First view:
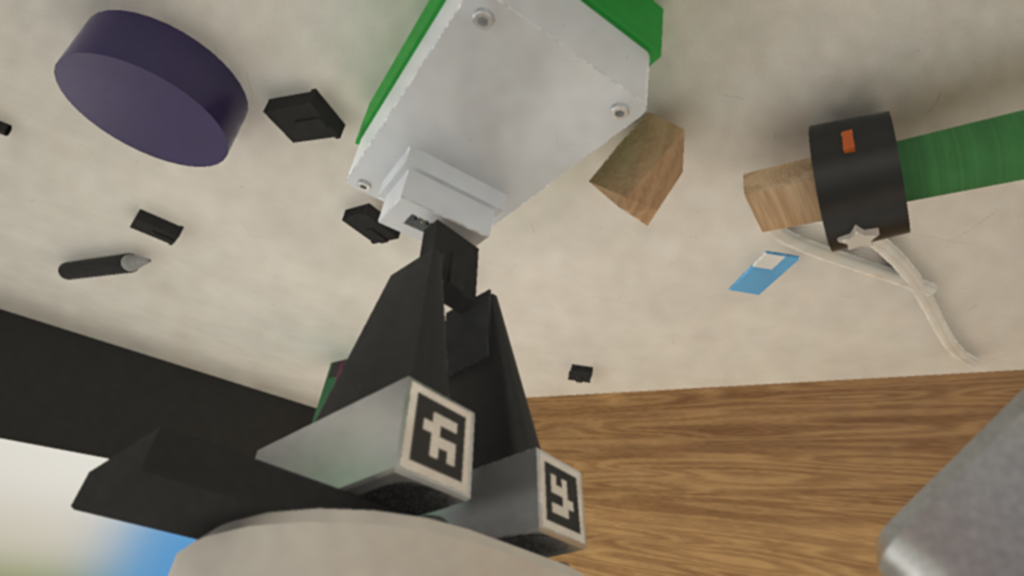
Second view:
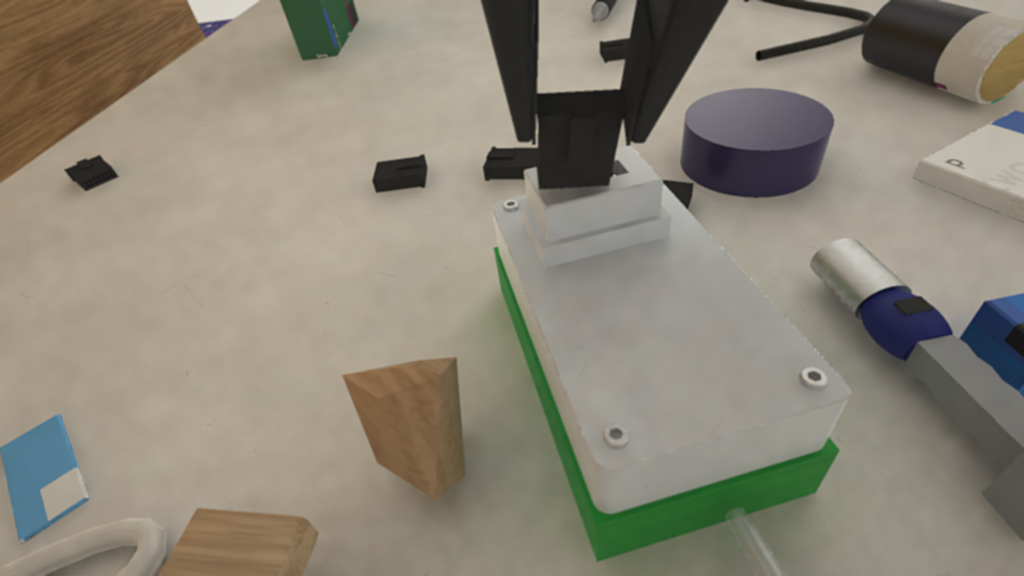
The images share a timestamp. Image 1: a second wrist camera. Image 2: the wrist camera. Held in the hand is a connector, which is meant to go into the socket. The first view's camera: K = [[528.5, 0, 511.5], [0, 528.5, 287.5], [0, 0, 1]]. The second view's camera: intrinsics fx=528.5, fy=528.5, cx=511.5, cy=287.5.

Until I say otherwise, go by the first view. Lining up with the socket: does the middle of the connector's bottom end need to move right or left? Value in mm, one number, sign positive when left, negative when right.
6.2

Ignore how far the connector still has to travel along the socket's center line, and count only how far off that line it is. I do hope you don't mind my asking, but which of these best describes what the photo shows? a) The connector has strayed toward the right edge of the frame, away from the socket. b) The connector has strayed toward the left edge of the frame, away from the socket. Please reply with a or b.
a

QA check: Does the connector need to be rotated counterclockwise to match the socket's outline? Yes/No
Yes

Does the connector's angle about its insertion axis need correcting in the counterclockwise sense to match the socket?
Yes.

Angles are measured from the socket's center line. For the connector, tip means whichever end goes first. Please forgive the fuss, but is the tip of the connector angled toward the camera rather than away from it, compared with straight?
No

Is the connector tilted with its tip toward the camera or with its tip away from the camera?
It's tilted 17.3° with its tip away from the camera.

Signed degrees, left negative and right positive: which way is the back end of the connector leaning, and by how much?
+4.6°

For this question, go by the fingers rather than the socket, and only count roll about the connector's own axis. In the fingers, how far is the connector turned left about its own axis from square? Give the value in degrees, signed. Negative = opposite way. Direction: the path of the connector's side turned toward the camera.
4.9
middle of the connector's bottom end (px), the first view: (451, 238)
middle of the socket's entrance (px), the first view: (433, 230)
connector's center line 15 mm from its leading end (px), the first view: (448, 274)
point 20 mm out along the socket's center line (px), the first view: (418, 287)
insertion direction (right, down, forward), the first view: [0.15, -0.89, 0.43]
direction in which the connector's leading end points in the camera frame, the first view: [0.00, -0.75, 0.66]
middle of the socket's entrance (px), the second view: (590, 174)
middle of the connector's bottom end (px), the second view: (572, 178)
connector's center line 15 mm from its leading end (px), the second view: (577, 131)
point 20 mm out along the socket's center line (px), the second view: (588, 96)
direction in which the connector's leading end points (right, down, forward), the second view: [0.02, 0.51, 0.86]
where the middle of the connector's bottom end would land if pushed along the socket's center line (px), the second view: (572, 184)
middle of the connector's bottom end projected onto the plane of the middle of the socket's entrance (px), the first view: (453, 234)

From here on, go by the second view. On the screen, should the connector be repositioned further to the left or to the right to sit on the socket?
It should be repositioned further to the right.

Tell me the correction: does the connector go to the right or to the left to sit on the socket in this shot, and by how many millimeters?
To the right, 4.5 millimeters
